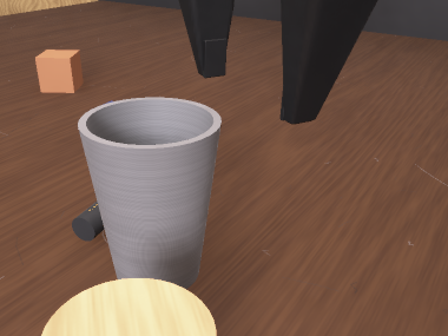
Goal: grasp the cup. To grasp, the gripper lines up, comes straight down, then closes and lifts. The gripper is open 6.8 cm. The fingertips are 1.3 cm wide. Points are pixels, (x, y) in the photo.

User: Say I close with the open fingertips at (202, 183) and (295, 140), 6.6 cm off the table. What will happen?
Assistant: A finger hits the cup on the way in.
